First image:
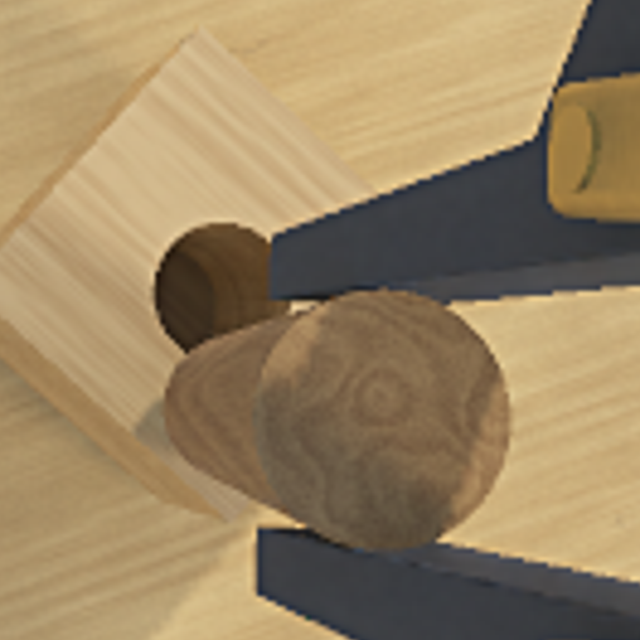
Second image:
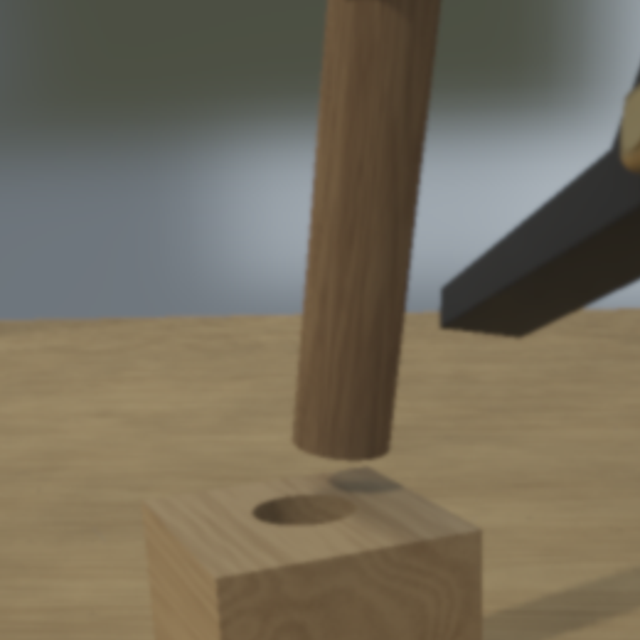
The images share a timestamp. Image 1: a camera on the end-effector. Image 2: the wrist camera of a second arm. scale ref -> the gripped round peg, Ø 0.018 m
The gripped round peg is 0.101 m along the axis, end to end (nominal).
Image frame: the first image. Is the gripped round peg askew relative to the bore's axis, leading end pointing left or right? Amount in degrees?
Right, 9 degrees
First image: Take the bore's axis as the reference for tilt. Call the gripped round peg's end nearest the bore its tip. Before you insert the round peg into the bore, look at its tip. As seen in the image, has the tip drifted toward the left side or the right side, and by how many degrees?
The right side, 9 degrees
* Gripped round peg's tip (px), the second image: (340, 444)
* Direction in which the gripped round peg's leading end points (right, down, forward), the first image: [-0.07, 0.03, 1.00]
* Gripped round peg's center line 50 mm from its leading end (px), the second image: (368, 160)
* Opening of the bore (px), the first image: (222, 293)
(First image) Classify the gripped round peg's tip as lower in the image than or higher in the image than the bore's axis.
Lower
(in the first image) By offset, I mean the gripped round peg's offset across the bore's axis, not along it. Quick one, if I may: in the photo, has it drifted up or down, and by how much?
Down, 14.7 mm
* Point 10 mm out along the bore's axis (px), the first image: (242, 289)
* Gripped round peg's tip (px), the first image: (235, 408)
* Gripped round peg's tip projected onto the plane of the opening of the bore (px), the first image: (219, 407)
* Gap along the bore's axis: 8.2 mm
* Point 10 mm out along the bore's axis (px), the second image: (301, 454)
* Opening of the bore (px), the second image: (304, 509)
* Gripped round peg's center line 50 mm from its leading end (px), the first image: (286, 412)
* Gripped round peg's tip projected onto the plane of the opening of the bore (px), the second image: (342, 487)
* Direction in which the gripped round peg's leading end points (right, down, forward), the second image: [-0.10, 0.92, 0.38]
